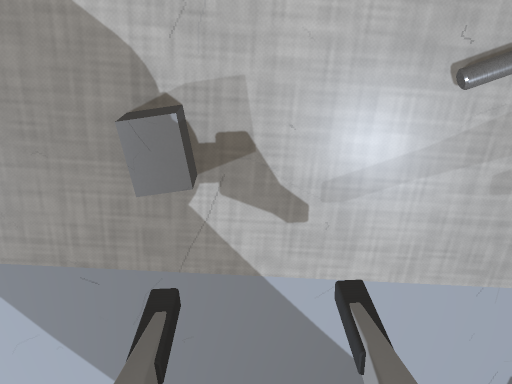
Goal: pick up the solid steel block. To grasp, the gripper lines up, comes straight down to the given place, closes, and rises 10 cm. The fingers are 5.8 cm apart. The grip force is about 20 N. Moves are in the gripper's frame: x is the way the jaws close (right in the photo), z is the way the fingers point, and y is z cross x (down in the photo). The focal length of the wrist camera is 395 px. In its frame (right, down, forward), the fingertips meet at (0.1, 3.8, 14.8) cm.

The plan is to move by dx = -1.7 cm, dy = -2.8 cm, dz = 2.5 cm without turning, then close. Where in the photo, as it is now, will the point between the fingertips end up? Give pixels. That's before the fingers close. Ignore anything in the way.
(211, 199)

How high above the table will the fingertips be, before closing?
1.7 cm

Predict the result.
The fingers miss it, and close on air.

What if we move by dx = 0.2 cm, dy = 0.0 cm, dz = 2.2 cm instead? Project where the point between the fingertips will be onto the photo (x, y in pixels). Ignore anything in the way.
(261, 261)

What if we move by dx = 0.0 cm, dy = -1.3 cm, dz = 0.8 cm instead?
(256, 252)

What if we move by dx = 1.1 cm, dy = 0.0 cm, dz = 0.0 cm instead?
(287, 292)

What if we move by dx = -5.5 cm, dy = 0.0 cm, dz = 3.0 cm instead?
(130, 257)

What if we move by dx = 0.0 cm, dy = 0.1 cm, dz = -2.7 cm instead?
(260, 351)

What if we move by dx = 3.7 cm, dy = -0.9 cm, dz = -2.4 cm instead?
(375, 312)
